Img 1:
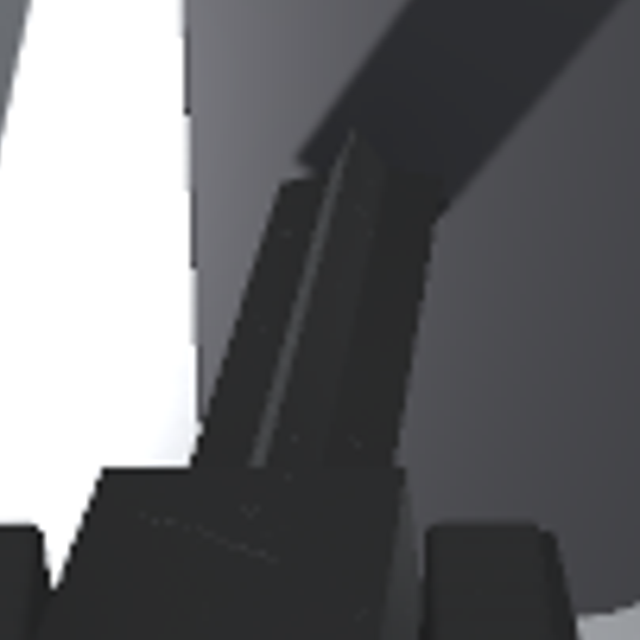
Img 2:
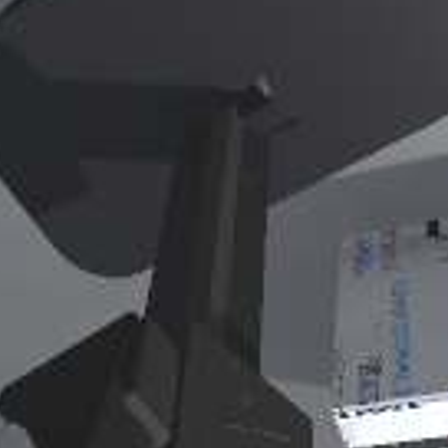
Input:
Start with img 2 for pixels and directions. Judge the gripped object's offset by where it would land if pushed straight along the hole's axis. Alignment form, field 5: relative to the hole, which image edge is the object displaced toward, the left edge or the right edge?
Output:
Left edge

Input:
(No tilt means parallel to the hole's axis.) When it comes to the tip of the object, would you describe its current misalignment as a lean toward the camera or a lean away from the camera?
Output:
Toward

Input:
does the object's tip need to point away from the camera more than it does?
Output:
yes

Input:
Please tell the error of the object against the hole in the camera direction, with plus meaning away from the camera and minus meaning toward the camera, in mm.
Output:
+4 mm

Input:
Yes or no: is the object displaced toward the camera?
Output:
No

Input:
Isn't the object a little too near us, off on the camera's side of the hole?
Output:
No

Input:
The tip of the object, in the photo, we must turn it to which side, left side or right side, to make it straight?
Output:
right

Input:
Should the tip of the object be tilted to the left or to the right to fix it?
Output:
The tip should be tilted to the right.

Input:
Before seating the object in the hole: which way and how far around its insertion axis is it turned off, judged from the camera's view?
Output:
counterclockwise 7.1°

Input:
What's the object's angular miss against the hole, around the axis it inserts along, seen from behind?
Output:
7.1 degrees counterclockwise
